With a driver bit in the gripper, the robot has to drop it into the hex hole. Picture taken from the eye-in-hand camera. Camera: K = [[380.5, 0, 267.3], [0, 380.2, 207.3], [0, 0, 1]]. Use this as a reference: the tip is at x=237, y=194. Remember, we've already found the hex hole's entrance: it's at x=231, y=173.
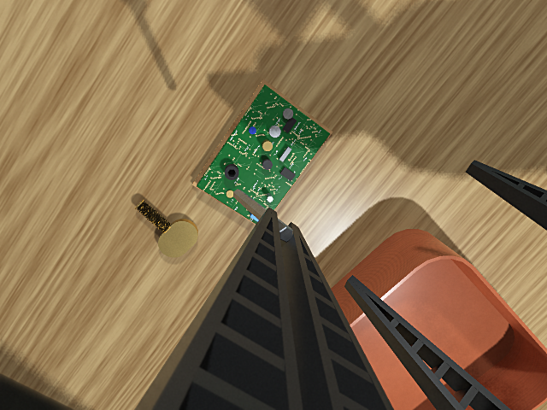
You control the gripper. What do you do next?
Tilt the driver bit's tail end 11 degrees left and 5 degrees down in the image, pivoting on its tip. Roll it 24 degrees counterclockwise, as seen from its tail end. Move the driver bit 3 mm left and 4 mm down in the image. Then slide it straight in.
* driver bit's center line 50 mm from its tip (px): x=264, y=216
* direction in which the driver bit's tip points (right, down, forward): [-0.29, -0.21, 0.93]

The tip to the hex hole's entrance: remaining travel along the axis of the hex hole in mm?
Can't tell exactly from nearly end-on: probably 61 to 88 mm. A side view would settle it.
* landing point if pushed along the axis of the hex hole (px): x=235, y=167
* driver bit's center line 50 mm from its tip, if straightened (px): x=240, y=228
